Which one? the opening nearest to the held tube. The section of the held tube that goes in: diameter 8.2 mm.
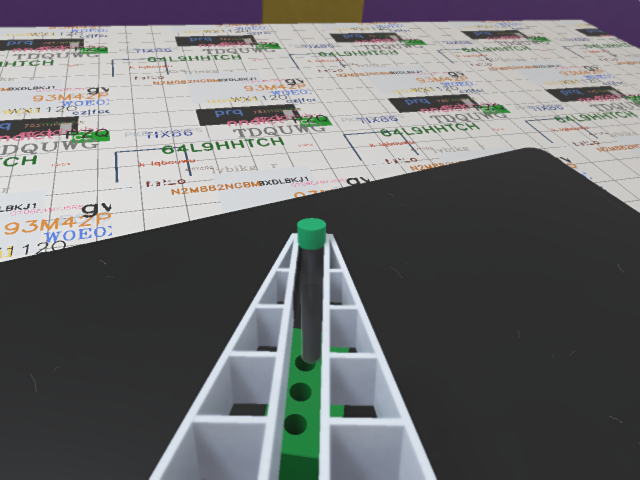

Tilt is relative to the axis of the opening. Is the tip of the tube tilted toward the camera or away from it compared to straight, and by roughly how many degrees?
Toward the camera, 12°

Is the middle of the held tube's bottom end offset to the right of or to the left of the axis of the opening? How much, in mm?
3 mm right

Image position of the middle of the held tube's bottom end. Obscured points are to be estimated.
(311, 357)

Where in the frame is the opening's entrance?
(300, 391)

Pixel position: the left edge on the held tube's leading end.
(302, 357)

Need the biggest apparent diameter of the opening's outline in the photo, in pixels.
22

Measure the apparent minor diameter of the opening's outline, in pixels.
19

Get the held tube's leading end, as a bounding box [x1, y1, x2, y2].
[302, 351, 321, 363]

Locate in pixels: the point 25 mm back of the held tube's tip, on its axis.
(311, 304)

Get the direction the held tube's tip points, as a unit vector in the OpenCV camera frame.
[0.00, 0.89, 0.45]

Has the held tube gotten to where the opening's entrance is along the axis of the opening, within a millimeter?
No

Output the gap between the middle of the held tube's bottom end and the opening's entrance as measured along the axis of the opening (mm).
24

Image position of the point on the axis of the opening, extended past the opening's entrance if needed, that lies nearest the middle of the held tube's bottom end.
(304, 355)

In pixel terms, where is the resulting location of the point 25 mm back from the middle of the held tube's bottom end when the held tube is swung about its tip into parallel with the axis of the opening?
(317, 314)

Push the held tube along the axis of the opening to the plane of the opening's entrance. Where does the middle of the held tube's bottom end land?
(307, 393)
